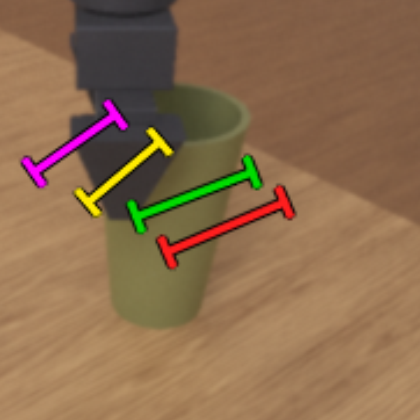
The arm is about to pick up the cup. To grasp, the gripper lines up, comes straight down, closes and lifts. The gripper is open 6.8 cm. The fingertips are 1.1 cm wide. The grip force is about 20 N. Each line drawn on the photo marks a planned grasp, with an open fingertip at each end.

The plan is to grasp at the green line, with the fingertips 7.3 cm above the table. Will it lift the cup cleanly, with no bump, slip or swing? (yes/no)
yes
